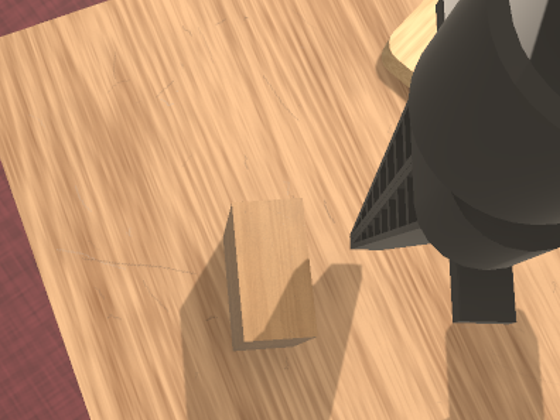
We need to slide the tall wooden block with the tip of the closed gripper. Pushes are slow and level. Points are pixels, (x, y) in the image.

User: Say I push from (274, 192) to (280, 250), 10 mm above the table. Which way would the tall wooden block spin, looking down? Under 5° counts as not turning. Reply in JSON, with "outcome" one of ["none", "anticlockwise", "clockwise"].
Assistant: {"outcome": "clockwise"}
